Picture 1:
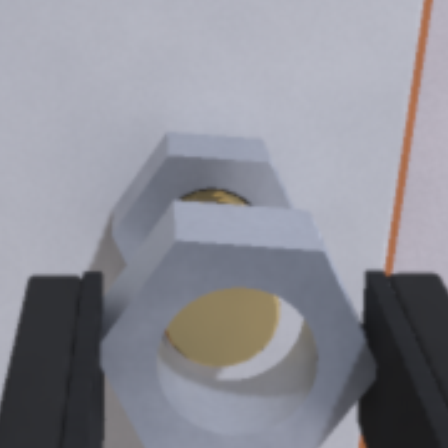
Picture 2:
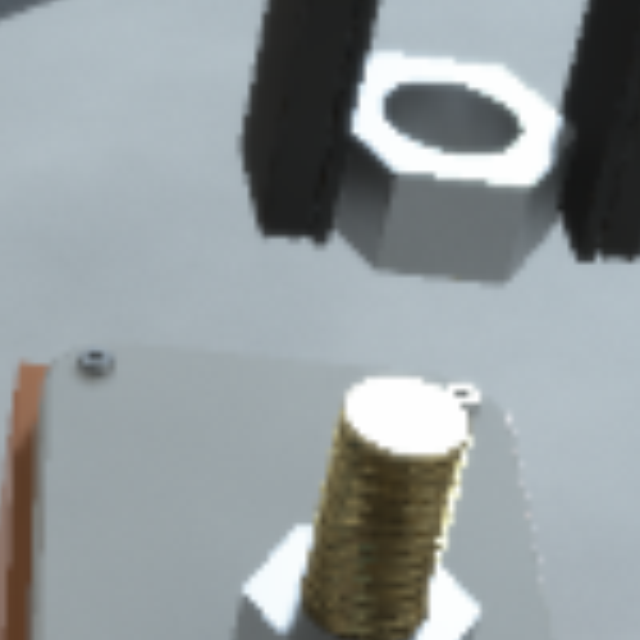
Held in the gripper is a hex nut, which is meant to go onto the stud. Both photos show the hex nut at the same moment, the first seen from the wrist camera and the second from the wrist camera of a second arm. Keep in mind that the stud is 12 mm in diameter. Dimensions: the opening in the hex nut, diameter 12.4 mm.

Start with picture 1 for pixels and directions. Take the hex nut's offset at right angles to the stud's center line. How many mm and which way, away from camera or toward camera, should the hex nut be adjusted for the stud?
6.7 mm away from the camera.
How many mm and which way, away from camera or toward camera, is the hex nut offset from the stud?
6.7 mm toward the camera.
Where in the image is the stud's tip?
(220, 314)
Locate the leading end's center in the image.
(229, 312)
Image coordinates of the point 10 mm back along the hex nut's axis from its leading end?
(237, 361)
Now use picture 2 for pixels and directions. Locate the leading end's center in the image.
(428, 217)
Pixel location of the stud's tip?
(407, 415)
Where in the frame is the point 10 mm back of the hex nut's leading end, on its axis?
(451, 119)
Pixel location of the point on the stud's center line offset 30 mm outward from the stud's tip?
(477, 123)
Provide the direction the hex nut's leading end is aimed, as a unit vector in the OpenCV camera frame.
[-0.19, 0.82, 0.54]
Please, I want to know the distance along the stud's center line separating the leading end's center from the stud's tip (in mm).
16.2 mm
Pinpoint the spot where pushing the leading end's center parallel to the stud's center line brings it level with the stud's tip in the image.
(392, 368)
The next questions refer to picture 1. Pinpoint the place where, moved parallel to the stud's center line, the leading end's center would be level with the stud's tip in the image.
(220, 248)
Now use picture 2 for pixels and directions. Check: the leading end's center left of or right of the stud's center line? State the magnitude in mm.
Left, 2.2 mm
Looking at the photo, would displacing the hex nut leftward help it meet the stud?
No
